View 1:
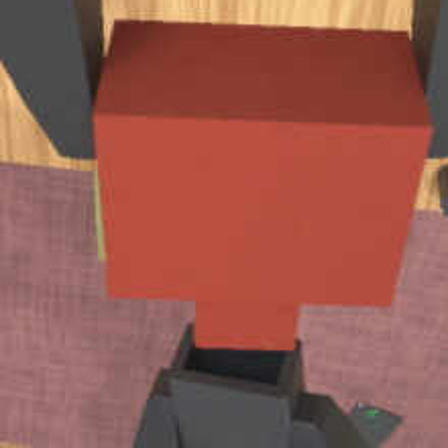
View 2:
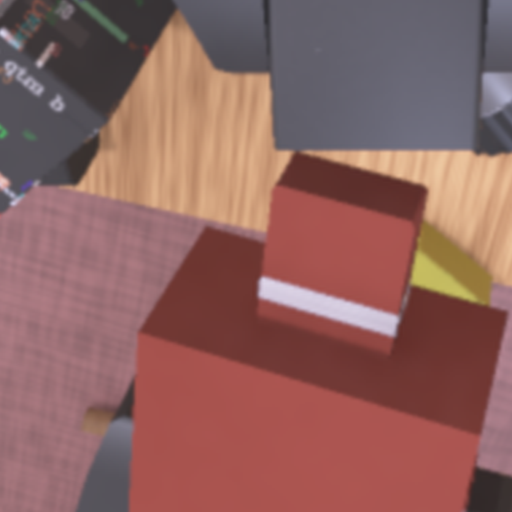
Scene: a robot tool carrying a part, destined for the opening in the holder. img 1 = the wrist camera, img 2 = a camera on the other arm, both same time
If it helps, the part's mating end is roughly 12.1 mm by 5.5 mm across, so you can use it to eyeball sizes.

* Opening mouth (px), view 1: (235, 358)
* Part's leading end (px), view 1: (244, 331)
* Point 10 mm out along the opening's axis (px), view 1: (227, 306)
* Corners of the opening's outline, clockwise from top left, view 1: (195, 332), (287, 347), (277, 385), (181, 369)
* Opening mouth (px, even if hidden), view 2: (376, 116)
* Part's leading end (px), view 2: (352, 184)
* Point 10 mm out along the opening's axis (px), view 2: (376, 215)
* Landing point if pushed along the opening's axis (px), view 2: (350, 120)
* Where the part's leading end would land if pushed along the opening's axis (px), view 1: (248, 364)
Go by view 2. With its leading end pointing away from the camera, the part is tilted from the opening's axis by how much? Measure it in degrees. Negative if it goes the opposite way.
1
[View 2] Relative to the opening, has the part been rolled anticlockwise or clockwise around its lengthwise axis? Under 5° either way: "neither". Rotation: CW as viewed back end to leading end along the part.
Anticlockwise
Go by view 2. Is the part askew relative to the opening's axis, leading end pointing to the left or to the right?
Right
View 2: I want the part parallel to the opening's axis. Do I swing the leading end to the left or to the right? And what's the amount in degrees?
8° left
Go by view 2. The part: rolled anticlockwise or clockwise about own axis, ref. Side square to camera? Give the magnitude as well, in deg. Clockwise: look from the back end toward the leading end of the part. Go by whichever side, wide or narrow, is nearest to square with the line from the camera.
10° anticlockwise
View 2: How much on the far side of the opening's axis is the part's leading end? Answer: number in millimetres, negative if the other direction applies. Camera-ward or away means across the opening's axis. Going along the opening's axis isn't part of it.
-0.5
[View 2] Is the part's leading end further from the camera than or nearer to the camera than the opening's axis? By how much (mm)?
0.5 mm nearer
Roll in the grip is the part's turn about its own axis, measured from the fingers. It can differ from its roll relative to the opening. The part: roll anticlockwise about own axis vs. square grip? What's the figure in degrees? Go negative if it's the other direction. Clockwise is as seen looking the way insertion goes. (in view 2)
0
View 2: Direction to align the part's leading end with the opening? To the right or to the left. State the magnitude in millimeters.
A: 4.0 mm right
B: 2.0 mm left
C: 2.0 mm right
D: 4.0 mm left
C
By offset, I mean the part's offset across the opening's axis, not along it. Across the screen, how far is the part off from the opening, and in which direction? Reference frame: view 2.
2.0 mm to the left
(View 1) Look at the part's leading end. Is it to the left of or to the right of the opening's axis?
Right
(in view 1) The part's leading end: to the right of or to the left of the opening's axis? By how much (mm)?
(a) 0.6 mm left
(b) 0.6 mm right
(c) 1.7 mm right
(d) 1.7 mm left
c
